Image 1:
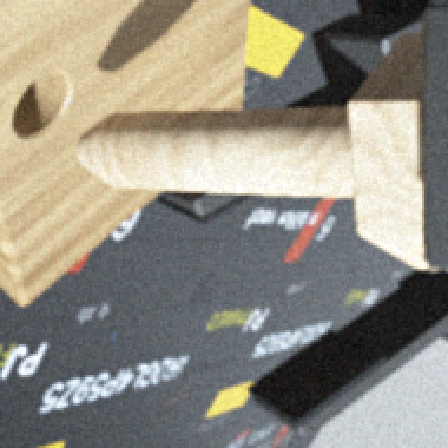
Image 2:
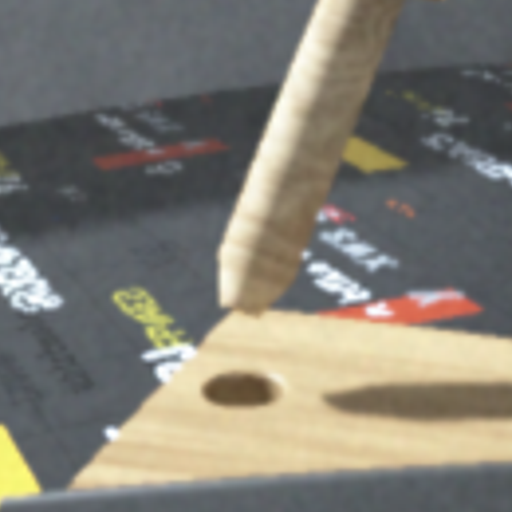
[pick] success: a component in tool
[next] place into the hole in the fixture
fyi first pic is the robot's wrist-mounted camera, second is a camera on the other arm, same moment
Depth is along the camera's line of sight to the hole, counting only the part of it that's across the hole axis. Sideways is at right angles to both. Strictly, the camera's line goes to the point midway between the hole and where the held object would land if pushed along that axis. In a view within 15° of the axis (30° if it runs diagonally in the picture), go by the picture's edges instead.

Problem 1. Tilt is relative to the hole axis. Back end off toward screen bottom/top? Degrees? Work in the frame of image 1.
Toward screen top, 25°
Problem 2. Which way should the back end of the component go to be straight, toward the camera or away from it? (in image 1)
Away from the camera, by 24°.
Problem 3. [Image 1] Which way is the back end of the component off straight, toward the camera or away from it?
Toward the camera, by 24°.
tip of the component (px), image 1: [90, 149]
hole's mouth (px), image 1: [43, 105]
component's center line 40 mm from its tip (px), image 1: [343, 152]
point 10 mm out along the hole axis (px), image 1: [89, 147]
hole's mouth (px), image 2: [244, 388]
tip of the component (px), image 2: [239, 311]
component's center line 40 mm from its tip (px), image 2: [357, 11]
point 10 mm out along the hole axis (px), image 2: [240, 313]
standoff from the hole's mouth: 10 mm
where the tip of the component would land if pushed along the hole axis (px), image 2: [243, 388]
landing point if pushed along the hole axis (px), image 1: [42, 106]
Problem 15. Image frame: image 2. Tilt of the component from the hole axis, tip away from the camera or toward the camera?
toward
